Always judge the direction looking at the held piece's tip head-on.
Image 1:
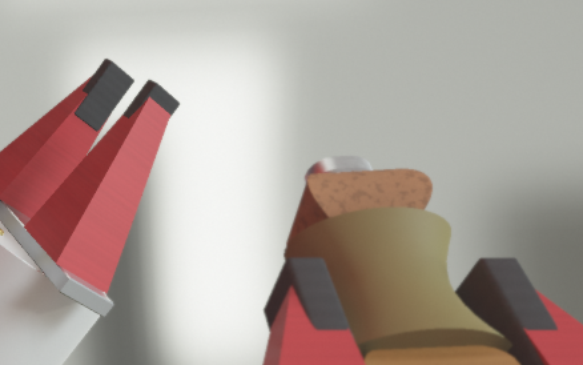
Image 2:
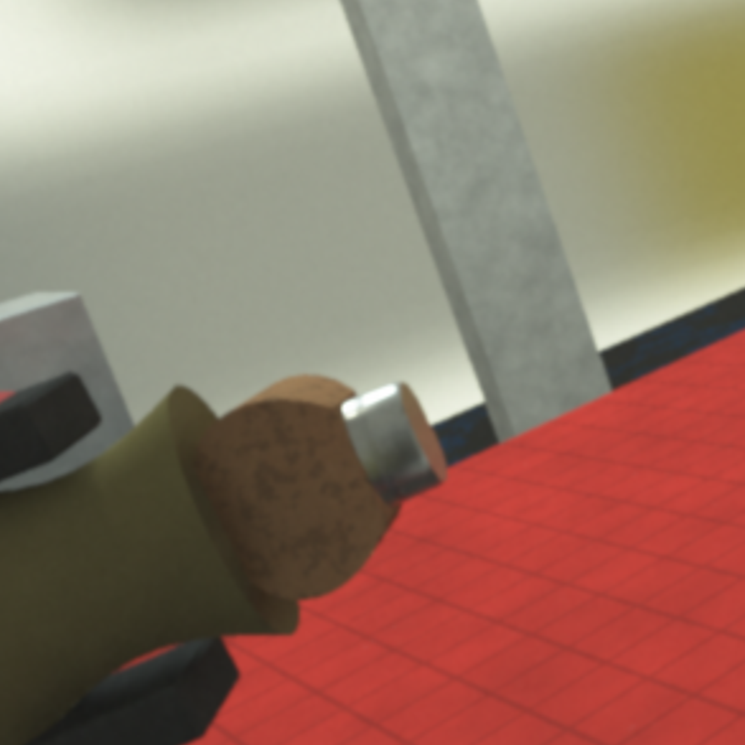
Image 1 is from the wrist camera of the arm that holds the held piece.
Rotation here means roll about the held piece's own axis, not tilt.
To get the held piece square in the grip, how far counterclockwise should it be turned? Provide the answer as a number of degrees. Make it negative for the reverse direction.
5
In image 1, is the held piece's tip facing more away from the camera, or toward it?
away
